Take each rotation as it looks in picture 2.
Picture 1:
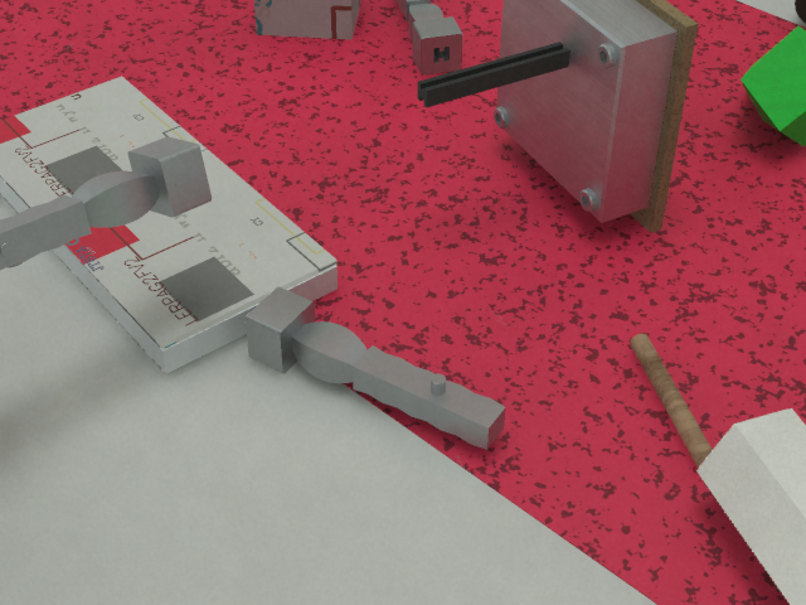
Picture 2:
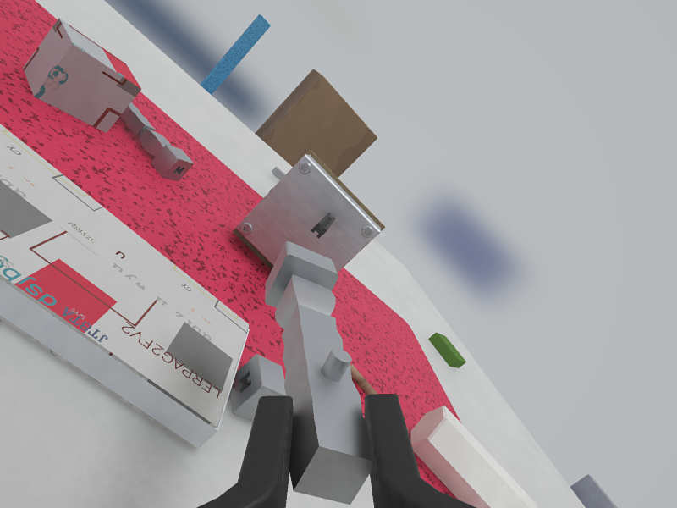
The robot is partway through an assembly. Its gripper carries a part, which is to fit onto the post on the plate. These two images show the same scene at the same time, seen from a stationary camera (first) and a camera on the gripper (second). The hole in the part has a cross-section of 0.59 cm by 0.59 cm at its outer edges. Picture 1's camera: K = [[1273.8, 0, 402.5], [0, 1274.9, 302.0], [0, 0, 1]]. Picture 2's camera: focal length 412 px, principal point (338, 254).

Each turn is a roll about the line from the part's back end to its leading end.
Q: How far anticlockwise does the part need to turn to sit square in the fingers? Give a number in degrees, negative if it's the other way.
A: +26.8

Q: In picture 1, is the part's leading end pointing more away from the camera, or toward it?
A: away
